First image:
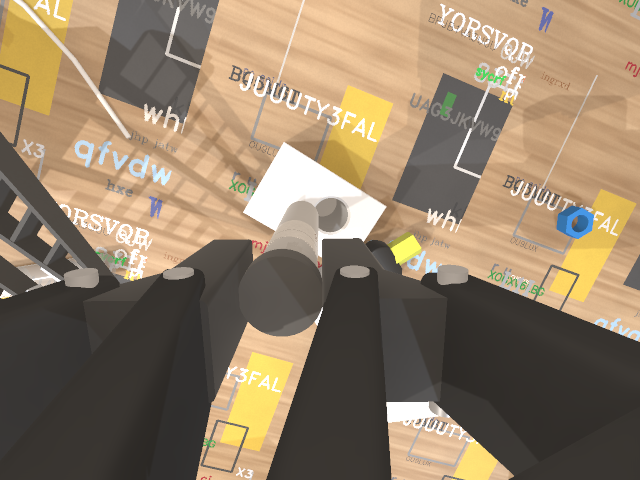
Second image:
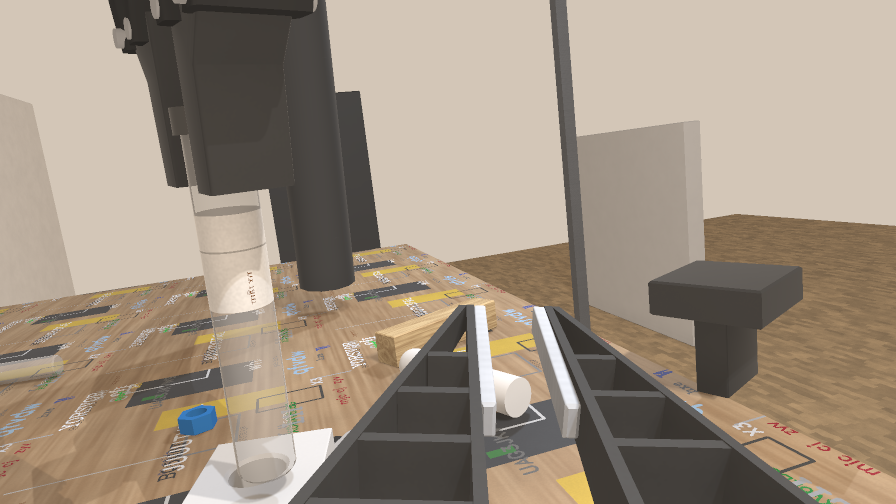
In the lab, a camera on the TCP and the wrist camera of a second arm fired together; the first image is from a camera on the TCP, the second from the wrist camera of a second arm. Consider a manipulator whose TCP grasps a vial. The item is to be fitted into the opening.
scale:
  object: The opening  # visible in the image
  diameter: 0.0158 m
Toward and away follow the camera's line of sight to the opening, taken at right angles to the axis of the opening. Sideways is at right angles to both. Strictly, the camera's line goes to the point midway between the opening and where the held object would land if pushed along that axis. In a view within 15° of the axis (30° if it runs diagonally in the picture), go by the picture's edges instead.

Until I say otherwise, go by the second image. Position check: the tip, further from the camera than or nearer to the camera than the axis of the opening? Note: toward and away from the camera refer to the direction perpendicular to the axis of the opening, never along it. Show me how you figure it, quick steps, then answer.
The second image: tip at (268, 467), opening at (257, 469)
The first image: tip at (301, 217), opening at (330, 215)
Let g be the gap along the axis, d the offset away from the second image's camera, and s the offset to the right in the second image
s ≈ 2.7 mm
In the second image it looks -0.4 mm out along the axis: 0.89 g + 0.45 d = -0.4
In the first image it looks -10.9 mm across the axis (right is positive): 0.68 d - 0.73 s = -10.9
Solving: g = 6.2 mm, d = -13.1 mm
Answer: Nearer
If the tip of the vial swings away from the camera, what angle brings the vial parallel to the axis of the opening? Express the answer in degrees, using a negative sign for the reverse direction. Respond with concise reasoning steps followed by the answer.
If it were straight, the vial would be seen about 63° from end-on
It's seen about 58° from end-on
Its rear end leans 63 - 58 = 5° nearer to the camera, so its tip points further from the camera
Answer: -5
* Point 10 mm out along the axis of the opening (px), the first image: (333, 219)
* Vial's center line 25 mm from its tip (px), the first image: (298, 229)
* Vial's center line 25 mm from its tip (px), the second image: (254, 379)
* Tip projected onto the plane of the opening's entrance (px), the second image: (271, 489)
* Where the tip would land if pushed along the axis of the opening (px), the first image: (301, 214)
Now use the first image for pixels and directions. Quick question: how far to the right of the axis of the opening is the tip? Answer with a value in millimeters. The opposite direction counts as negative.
-13.4
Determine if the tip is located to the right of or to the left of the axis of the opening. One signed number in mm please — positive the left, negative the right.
13.4
